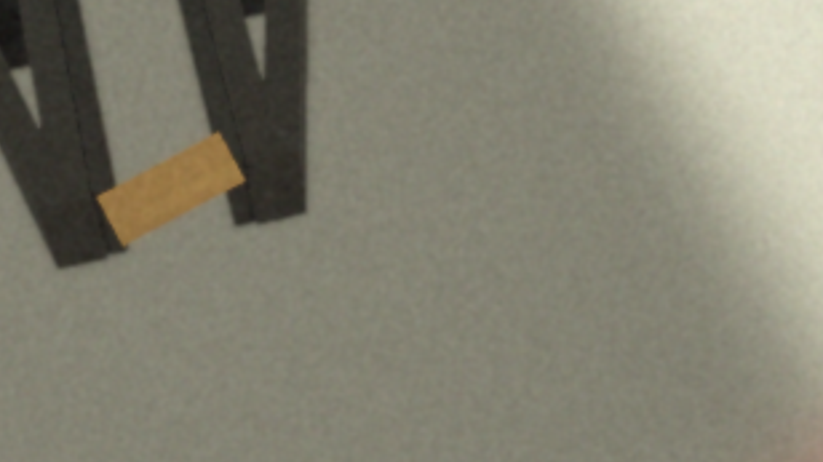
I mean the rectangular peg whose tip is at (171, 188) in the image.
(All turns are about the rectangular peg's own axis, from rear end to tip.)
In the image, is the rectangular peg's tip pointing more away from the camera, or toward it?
toward

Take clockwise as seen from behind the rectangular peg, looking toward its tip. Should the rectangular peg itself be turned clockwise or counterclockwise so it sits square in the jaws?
counterclockwise
